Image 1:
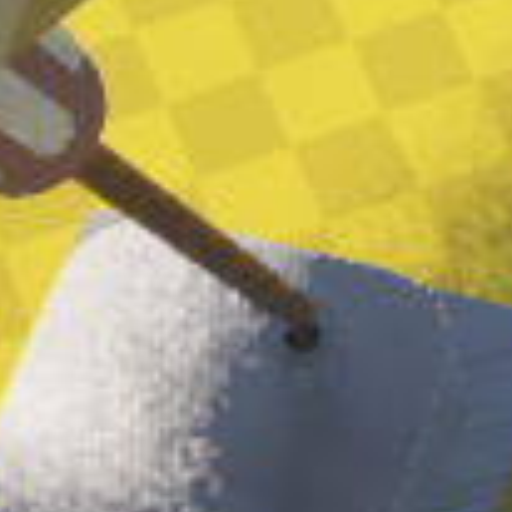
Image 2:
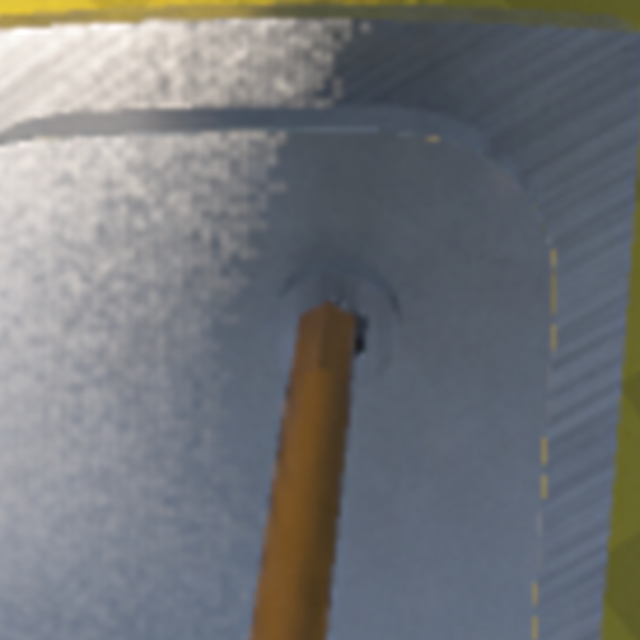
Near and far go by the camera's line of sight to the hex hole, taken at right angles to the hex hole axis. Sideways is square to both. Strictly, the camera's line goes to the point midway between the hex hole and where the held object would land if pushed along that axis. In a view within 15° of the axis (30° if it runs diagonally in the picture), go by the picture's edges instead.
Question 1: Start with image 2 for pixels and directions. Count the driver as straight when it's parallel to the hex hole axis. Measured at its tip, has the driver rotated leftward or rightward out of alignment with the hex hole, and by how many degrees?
Rightward, 2°
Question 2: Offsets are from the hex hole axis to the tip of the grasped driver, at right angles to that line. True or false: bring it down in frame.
True
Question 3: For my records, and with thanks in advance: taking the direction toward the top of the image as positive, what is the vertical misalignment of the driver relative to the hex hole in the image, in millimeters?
+1 mm
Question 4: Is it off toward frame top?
Yes
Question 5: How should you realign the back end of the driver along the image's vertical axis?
Tilt it up
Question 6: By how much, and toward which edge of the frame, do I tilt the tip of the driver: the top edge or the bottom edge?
18° toward the bottom edge
